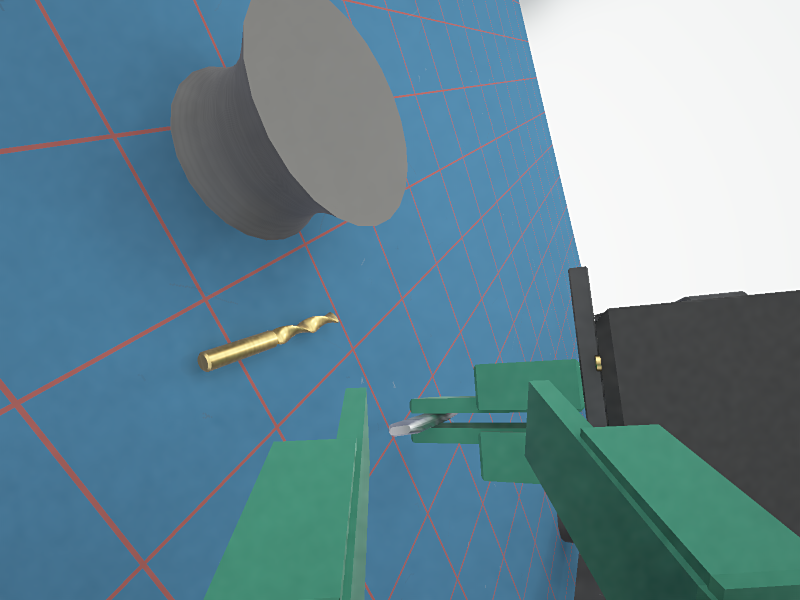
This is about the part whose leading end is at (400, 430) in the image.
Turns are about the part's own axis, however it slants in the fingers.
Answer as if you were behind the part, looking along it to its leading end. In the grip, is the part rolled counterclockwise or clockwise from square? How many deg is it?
Clockwise, 7 degrees

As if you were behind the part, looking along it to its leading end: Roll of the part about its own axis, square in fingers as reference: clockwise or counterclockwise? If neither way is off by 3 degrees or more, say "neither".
Clockwise
